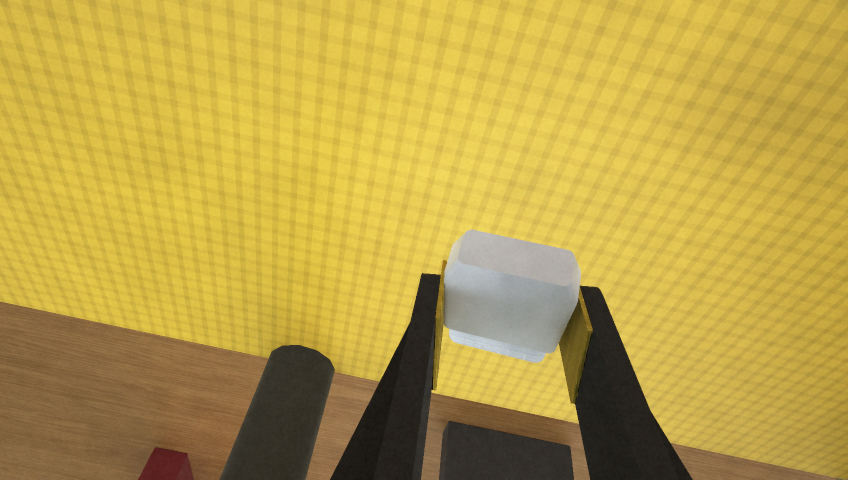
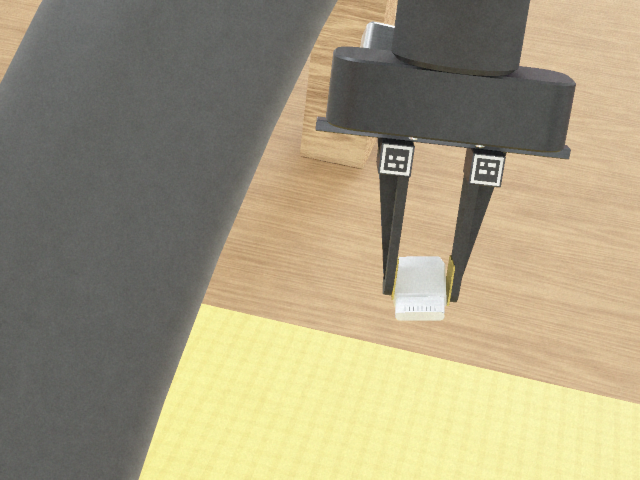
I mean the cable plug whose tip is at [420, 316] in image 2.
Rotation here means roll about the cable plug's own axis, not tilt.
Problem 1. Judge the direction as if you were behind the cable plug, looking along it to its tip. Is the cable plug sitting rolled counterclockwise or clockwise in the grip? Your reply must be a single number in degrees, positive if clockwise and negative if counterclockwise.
10
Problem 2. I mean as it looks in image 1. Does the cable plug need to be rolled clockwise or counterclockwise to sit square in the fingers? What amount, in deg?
10° counterclockwise
